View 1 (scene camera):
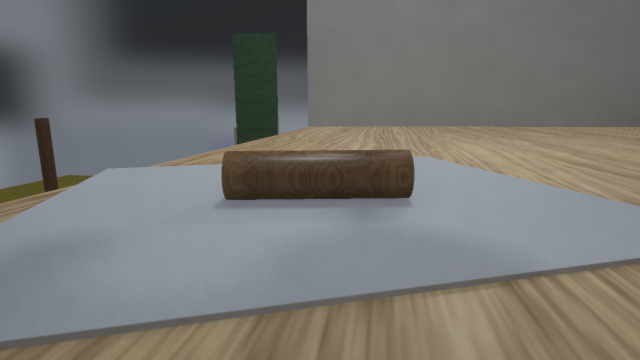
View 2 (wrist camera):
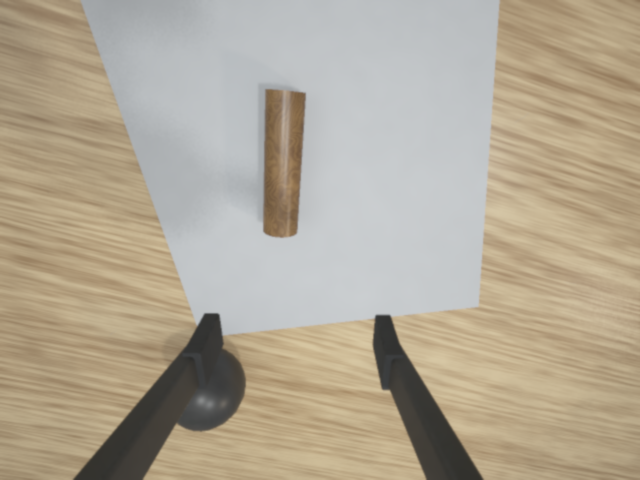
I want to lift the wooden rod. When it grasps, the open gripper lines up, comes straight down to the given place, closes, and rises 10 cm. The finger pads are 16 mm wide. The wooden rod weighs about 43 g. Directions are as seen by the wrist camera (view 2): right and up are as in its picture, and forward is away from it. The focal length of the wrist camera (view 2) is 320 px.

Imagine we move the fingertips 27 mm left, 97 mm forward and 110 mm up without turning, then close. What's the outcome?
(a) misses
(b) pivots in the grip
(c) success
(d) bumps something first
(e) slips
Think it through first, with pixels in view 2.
Open fingertips: [224, 155] and [317, 155]
Their height above the table: 9 mm
Way in: clear.
The fingers overlap it by 20 mm from their tips.
Width at the pads: 28 mm
Once gripped, the pads press on it head-on.
Weight: about 43 g
Center of mass: [282, 166], 8 mm horizontally from the middle of where it's gripped
The pads can hold that.
Answer: c

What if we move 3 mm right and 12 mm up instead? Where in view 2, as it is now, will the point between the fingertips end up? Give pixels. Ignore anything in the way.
[303, 304]

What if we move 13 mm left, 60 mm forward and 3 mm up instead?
[285, 300]
